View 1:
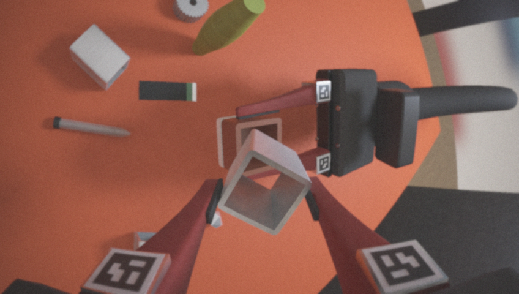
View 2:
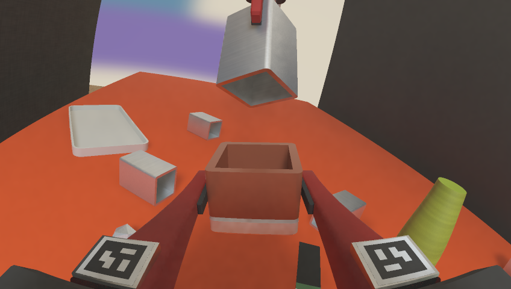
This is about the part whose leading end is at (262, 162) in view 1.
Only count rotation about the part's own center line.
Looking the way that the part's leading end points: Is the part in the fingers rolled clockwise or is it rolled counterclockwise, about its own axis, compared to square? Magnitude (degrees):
31° clockwise
